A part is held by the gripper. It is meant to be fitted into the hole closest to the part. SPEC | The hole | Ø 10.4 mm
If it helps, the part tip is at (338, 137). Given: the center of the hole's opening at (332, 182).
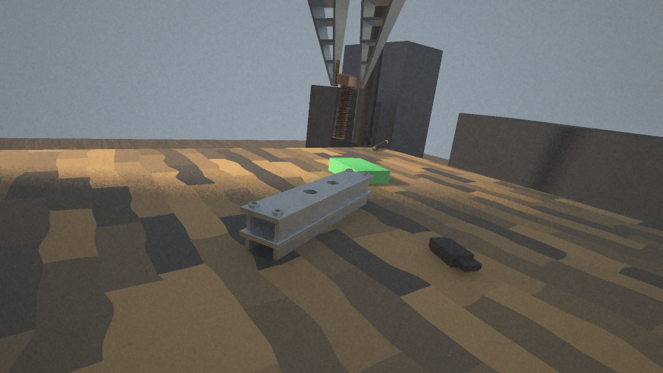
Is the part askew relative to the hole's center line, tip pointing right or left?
left

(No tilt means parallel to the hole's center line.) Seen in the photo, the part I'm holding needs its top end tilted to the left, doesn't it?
Yes

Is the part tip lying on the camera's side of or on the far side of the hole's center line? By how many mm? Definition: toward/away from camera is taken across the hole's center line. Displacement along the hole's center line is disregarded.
Can't tell exactly from this view: somewhere between 5.0 mm to the camera's side and 8.0 mm to the far side. A closer look or another angle would help.

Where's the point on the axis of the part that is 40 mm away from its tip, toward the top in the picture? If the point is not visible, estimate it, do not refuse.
(347, 85)

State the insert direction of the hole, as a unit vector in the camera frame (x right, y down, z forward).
[-0.11, 0.96, 0.27]

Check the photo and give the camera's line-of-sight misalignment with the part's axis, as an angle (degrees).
82.2°

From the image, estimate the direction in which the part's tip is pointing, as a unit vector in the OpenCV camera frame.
[-0.16, 0.95, 0.28]

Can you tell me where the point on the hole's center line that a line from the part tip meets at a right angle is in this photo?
(338, 137)

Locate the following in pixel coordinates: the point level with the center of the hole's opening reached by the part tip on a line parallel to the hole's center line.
(333, 182)
